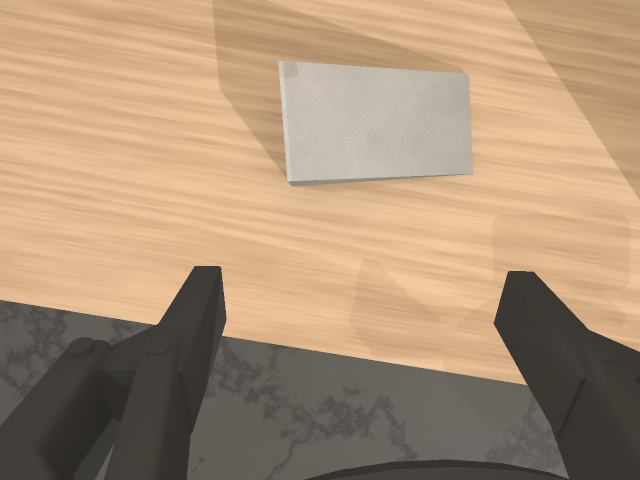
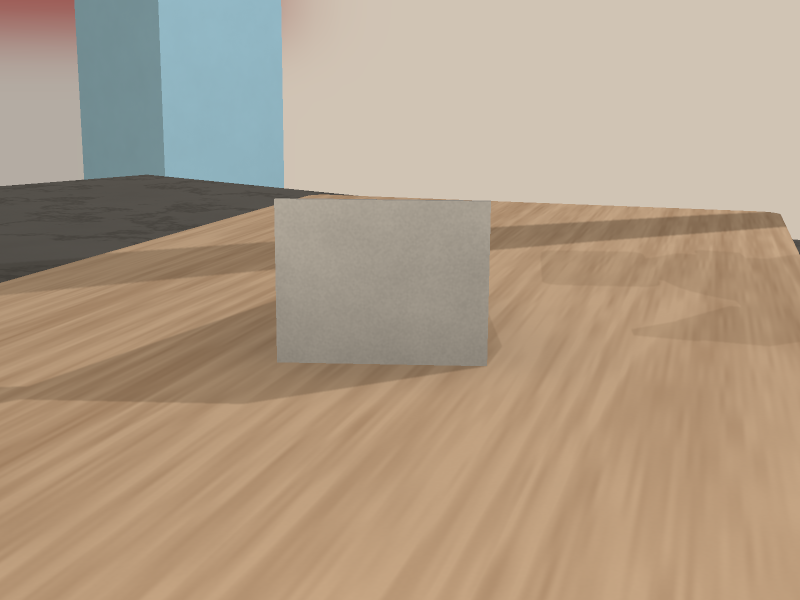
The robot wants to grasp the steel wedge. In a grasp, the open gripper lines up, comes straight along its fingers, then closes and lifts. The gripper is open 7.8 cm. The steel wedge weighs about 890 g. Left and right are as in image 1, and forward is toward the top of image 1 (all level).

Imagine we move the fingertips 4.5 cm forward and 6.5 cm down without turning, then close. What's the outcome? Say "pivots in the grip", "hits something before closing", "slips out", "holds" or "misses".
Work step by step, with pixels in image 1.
Open fingertips: (253, 160) and (436, 164)
Their height above the table: 4.9 cm
Way in: clear.
Between the pads: nothing. They close 0.5 cm short of it.
Answer: misses

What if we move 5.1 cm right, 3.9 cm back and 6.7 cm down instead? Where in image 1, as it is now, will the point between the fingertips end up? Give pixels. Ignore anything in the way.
(459, 353)

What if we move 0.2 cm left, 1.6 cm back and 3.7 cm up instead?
(370, 414)
